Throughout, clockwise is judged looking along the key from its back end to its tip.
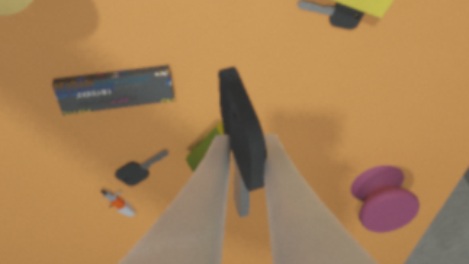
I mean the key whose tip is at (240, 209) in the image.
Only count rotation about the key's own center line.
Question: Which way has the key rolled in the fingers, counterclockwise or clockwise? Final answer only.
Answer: counterclockwise
